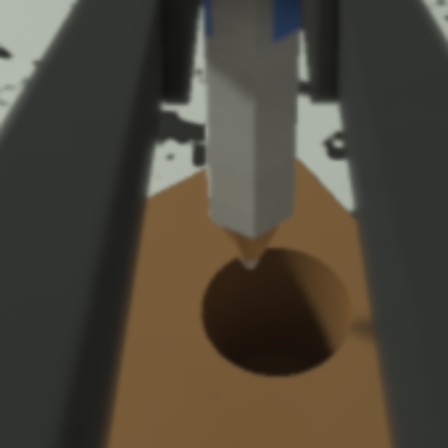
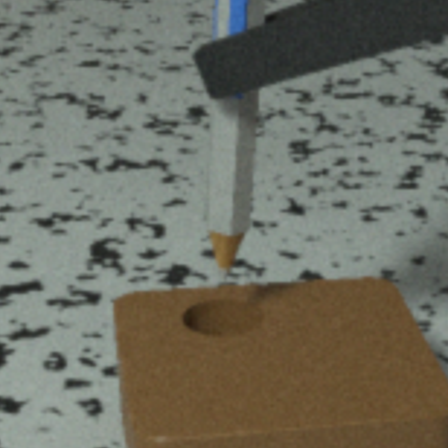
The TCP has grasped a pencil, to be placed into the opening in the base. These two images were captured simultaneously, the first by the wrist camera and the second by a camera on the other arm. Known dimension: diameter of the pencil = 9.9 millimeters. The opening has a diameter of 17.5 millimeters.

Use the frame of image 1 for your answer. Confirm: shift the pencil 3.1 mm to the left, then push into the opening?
Not yet. That move goes the wrong way. Tilt the pencil's back end 5.1 degrees away from the viewer, pivoting on its bottom. Move the pencil 3.1 mm to the right. Then push it straight in.
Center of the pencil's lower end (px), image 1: (250,265)
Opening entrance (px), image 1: (276,309)
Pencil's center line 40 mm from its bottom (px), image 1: (250,19)
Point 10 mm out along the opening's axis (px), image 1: (278,254)
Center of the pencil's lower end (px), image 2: (223,279)
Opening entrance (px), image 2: (222,317)
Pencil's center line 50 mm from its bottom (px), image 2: (237,42)
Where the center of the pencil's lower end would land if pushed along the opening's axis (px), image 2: (225,325)
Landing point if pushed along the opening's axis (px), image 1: (249,325)
